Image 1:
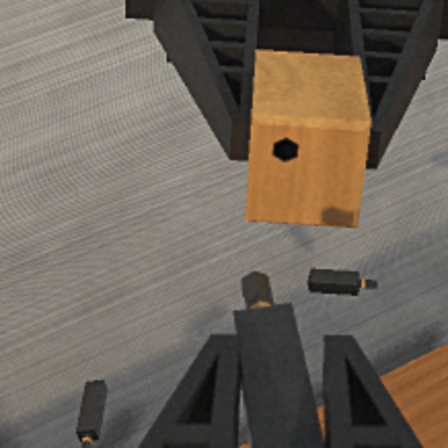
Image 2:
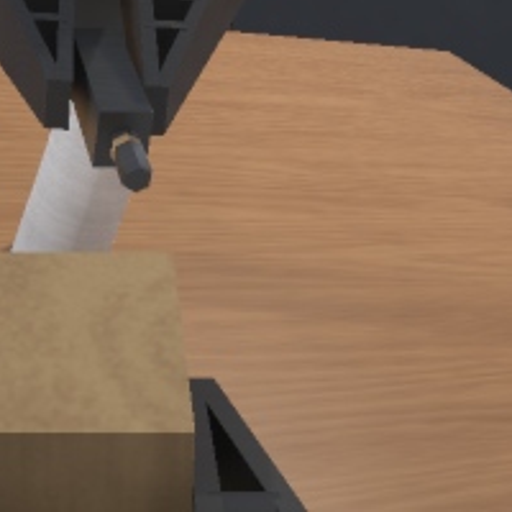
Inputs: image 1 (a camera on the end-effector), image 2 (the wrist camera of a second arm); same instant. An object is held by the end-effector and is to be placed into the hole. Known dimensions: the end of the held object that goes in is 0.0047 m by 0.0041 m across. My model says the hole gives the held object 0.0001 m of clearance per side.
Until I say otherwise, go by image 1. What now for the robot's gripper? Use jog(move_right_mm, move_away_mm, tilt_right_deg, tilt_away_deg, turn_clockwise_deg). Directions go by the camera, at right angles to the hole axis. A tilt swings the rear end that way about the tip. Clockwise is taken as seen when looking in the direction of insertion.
jog(4.5, -4.6, -9, -1, 7)
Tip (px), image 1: [254, 281]
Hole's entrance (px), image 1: [285, 150]
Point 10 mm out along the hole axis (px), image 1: [285, 183]
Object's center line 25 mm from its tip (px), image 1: [281, 424]
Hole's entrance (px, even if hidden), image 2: [113, 290]
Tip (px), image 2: [137, 180]
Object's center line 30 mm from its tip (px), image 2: [98, 74]
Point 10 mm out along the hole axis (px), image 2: [110, 234]
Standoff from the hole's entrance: 28 mm
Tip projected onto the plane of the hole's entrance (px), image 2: [150, 325]
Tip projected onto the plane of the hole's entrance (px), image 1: [259, 171]
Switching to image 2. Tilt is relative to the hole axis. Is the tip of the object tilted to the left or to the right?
The tip is tilted to the right.
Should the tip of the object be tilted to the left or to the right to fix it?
The tip should be tilted to the left.
